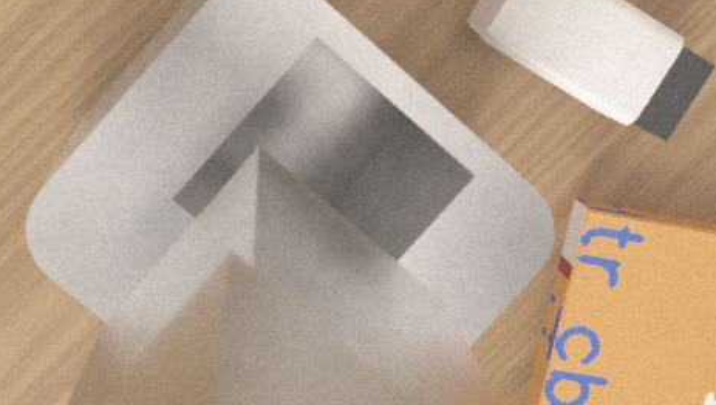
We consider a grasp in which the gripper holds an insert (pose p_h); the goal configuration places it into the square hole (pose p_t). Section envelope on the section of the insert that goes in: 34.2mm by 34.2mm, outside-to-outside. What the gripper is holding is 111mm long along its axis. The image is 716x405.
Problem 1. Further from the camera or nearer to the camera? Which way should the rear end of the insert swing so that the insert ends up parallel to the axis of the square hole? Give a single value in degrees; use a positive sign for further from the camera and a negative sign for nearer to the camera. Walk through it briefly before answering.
If it were straight, the insert would be seen about 25° from end-on
It's seen about 21° from end-on
Its rear end leans 25 - 21 = 4° nearer to the camera, so its tip points further from the camera
Final answer: 4
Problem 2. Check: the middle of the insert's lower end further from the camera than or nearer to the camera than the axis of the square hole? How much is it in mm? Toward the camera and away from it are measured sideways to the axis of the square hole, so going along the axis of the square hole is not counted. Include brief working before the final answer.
Tip at [273, 315], square hole at [325, 187]
Gap along the axis ≈ 21.1 mm
Pushed straight in, it lands at [263, 260]
Its miss has a component of 51.4 px further from the camera
Scale that way ≈ 5.93 px/mm
Offset = 51.4 / 5.93 = 8.7 mm
Final answer: Further, 8.7 mm
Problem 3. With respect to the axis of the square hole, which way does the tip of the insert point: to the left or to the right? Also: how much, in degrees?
Right, 3 degrees
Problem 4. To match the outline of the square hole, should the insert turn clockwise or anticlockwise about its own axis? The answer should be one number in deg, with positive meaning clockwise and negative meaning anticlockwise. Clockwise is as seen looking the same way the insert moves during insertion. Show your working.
Across its tip, its midline runs from [179, 237] to [365, 392]
Matched to the square hole, that would run from [181, 235] to [363, 394]
So it's rolled about 1° anticlockwise
Final answer: 1
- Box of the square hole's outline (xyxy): [171, 36, 475, 332]
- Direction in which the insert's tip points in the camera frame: [0.00, -0.07, 1.00]
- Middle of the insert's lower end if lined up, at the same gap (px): [344, 231]
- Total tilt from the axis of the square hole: 5 degrees
